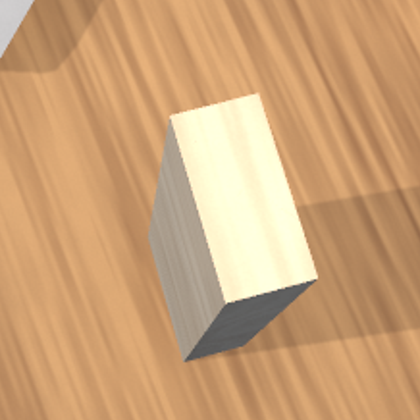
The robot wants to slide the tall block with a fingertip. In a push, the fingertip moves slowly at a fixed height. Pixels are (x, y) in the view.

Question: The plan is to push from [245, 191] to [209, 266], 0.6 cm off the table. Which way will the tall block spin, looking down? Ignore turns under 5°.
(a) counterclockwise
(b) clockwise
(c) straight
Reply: a
